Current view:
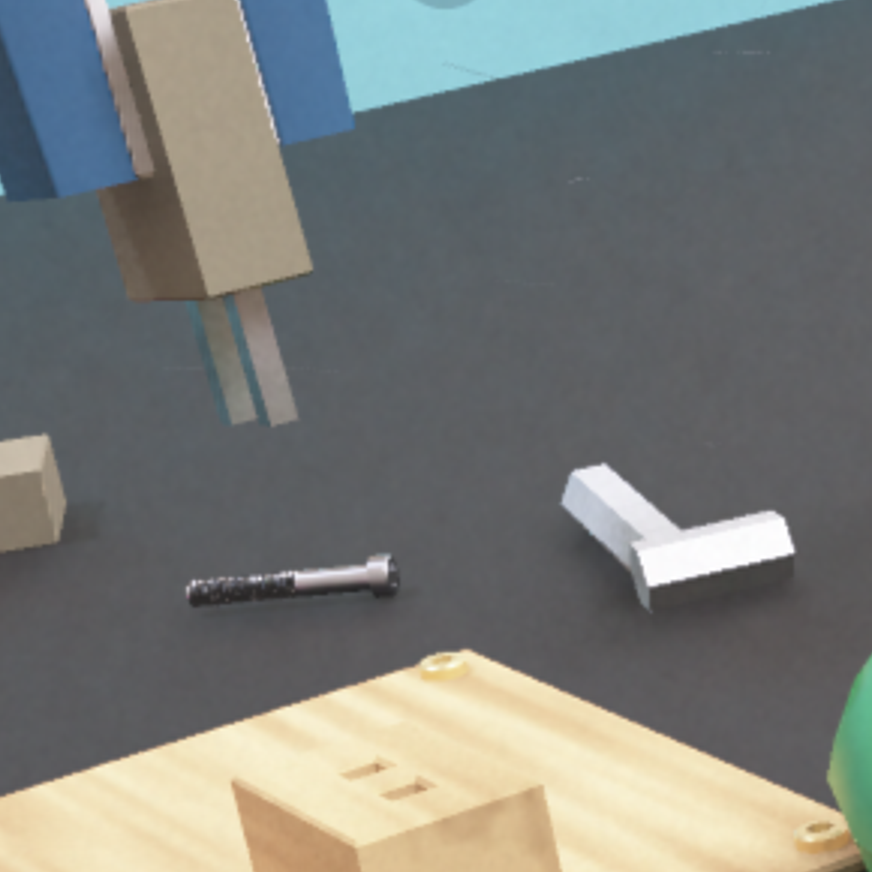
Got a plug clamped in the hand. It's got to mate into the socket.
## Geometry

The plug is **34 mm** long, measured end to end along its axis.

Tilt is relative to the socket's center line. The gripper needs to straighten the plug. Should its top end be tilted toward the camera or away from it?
toward

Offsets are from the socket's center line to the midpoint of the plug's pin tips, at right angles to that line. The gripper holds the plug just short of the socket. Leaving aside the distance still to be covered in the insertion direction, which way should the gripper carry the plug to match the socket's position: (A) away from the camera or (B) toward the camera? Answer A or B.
A

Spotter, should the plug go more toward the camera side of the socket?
No

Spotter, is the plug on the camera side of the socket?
Yes

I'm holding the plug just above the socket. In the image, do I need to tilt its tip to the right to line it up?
No

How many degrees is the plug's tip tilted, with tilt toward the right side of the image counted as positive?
2.8°

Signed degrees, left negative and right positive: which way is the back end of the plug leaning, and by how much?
-2.8°

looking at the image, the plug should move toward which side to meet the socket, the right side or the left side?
the right side

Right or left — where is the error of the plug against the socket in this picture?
Left
